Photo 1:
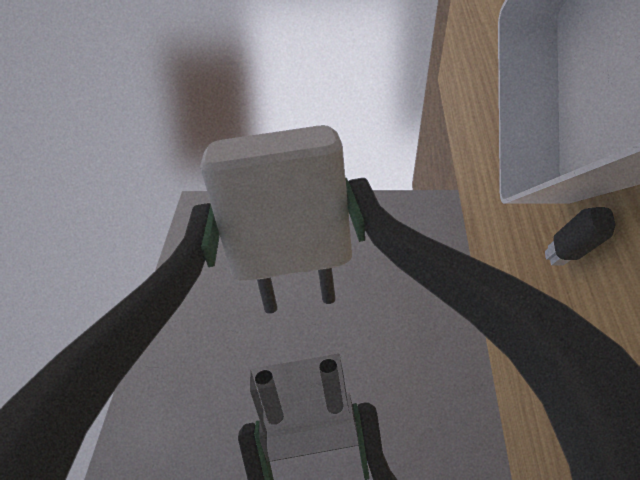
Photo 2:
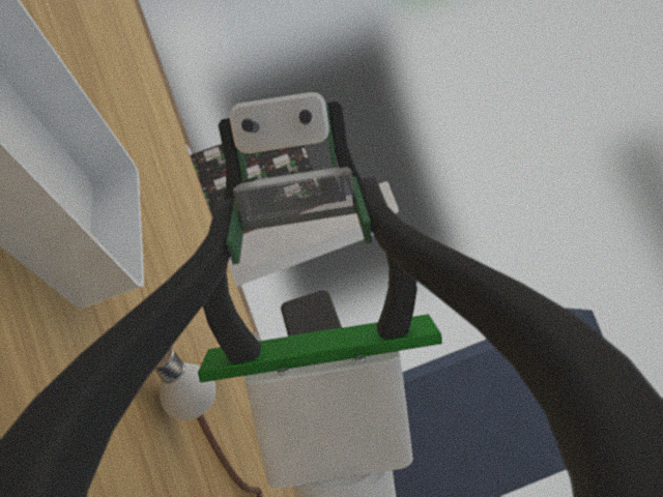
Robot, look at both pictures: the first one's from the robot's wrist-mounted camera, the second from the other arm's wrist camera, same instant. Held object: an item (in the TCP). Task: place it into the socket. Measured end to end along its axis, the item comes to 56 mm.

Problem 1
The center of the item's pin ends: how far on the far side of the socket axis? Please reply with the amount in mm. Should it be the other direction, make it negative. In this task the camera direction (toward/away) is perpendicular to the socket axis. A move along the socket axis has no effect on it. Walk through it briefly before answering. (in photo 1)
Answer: Tip at [300, 305], socket at [295, 371]
Gap along the axis ≈ 6.3 mm
Pushed straight in, it lands at [303, 319]
Its miss has a component of 48.6 px to the far side
Scale that way ≈ 2.33 px/mm
Offset = 48.6 / 2.33 = 20.9 mm
=> 20.9

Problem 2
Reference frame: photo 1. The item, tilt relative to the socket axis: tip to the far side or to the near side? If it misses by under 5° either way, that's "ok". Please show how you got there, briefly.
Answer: If it were straight, the item would be seen about 49° from end-on
It's seen about 48° from end-on
Its back end leans 49 - 48 = 1° to the near side, so its tip points to the far side
=> ok
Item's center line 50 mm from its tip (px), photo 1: [274, 163]
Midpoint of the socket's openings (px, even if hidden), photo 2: [298, 185]
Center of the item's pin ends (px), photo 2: [276, 120]
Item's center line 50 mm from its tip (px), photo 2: [283, 125]
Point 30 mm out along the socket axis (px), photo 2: [300, 176]
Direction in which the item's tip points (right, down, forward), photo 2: [0.06, 0.23, -0.97]
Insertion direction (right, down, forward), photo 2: [0.05, 0.26, -0.97]
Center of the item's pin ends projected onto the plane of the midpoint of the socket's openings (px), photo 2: [275, 120]
